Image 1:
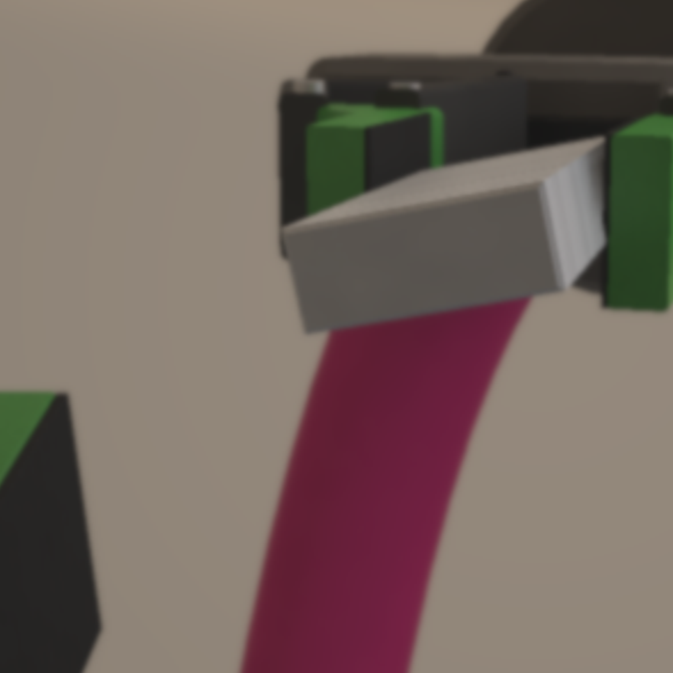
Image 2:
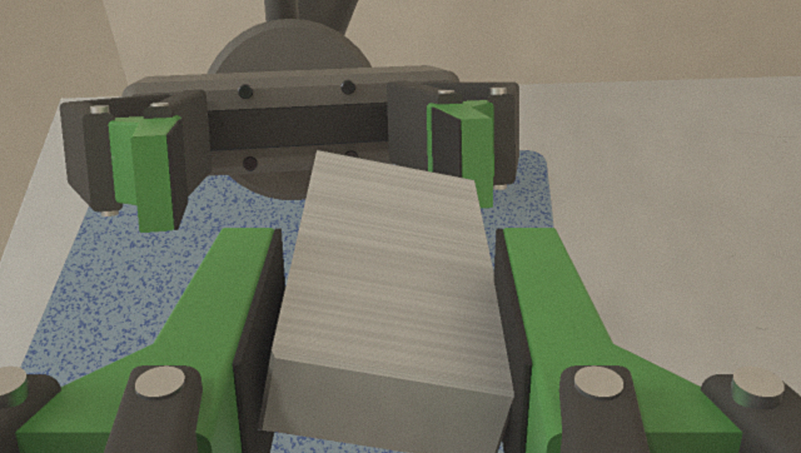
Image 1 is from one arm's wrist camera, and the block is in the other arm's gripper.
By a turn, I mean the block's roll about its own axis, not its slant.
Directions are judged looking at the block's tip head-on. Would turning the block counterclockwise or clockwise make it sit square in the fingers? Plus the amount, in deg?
clockwise, 12.2°

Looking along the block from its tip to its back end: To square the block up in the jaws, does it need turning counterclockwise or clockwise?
clockwise

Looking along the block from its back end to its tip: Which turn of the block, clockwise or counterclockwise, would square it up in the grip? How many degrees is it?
counterclockwise, 12.2°
